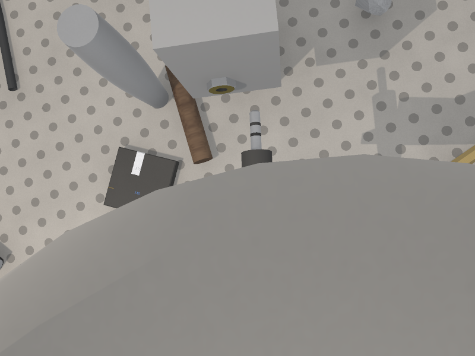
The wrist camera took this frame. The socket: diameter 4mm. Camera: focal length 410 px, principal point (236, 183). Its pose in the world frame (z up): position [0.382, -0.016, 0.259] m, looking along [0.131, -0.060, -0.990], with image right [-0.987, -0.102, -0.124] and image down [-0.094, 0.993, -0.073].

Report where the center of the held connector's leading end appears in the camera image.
(254, 111)
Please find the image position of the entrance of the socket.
(221, 89)
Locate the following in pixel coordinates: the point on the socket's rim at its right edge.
(227, 89)
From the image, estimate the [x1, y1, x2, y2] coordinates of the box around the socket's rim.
[215, 87, 227, 91]
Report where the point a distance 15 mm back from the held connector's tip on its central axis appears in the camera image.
(256, 155)
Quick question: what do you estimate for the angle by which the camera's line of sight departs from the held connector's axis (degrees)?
72 degrees
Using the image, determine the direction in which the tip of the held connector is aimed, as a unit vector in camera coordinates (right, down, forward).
[-0.04, -0.99, 0.13]
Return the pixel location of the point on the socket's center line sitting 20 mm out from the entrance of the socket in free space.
(227, 147)
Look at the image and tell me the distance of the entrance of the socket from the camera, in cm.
14.3 cm
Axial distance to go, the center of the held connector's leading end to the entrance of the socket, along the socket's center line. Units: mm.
9.0 mm
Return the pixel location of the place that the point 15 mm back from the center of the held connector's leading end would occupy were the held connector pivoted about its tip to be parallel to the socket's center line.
(259, 155)
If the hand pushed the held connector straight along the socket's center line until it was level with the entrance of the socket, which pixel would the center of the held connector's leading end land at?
(251, 84)
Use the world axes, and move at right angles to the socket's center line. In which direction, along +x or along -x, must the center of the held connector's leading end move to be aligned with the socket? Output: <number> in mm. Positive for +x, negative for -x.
10.2
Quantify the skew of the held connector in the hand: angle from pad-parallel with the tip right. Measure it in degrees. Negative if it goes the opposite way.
-2
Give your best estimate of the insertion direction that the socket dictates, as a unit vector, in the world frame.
[0.20, -0.98, 0.00]
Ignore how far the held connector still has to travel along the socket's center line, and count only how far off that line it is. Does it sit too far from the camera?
No.
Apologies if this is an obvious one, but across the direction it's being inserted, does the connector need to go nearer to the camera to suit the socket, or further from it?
further
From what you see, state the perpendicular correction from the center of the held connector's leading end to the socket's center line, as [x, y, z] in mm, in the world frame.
[10.2, 2.1, -1.1]
